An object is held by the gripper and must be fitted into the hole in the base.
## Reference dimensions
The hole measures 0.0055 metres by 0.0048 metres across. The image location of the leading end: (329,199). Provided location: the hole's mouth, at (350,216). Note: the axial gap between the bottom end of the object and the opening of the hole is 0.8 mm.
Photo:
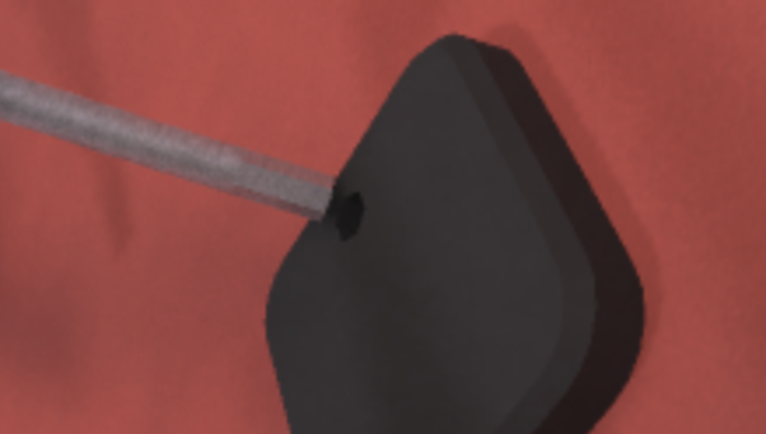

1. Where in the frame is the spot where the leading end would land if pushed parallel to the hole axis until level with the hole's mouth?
(336,201)
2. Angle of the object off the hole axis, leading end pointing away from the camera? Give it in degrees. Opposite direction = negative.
-21
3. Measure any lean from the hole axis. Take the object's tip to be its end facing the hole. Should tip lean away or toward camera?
away
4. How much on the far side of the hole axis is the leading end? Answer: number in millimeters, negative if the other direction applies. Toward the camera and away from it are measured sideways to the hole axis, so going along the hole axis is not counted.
+4
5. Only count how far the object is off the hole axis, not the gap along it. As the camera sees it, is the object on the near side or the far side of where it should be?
the far side
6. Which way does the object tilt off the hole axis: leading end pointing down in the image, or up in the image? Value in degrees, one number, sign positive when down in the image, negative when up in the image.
+3
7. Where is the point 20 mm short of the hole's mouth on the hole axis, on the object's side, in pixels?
(172,170)
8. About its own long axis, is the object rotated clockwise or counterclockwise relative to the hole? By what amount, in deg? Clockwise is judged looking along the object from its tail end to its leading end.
Unclear from this view: somewhere between 30° clockwise and 5° counterclockwise. I'd look again from closer, or from another side.
